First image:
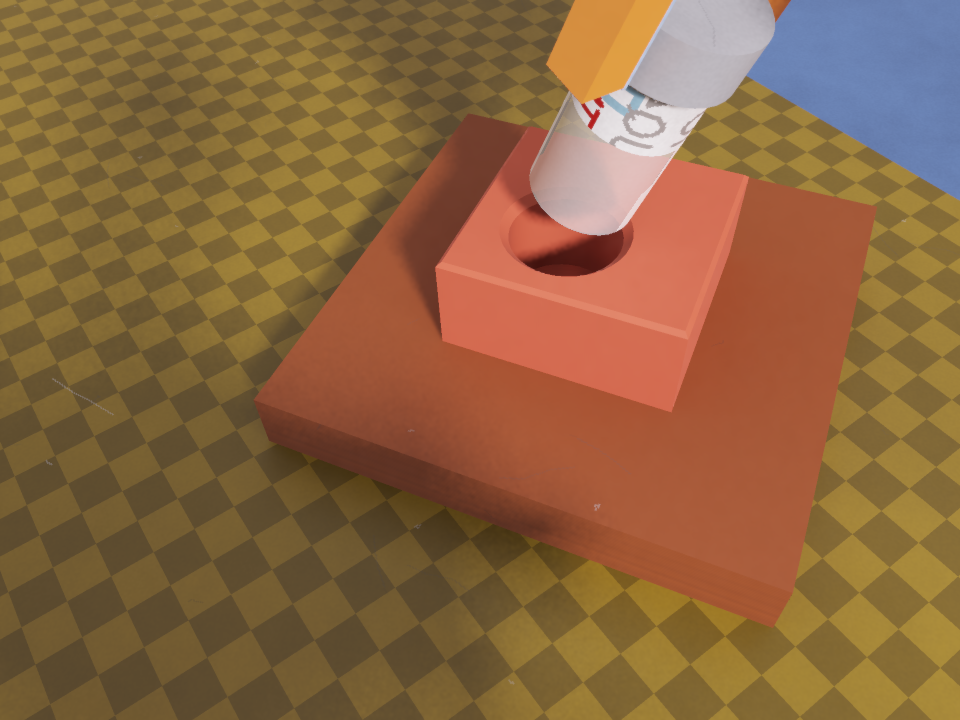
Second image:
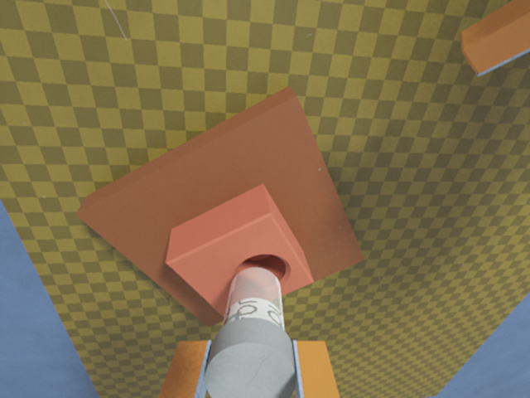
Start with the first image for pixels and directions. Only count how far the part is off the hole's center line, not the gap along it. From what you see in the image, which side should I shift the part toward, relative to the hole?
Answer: The left
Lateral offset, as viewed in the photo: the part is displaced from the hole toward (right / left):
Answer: Right
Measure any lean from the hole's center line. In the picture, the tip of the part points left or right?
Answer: left
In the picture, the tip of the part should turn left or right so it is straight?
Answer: right
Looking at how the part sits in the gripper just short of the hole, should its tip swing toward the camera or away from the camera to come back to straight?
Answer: Its tip should swing 7.4° toward the camera.
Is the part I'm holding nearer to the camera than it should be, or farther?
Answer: It's farther than it should be.
